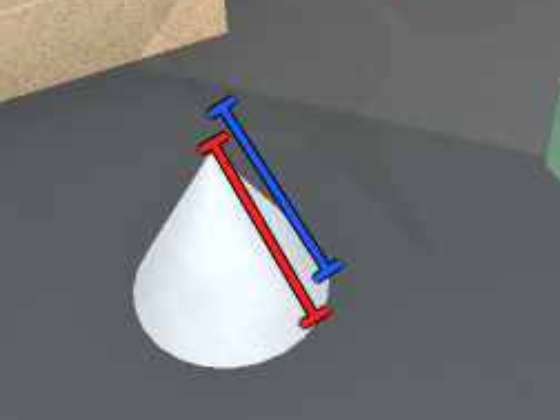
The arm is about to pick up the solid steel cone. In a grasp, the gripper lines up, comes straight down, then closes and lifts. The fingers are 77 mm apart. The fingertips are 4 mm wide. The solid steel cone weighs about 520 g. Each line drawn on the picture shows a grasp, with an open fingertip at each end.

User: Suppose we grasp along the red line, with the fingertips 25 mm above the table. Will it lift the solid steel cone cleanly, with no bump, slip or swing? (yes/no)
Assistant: no
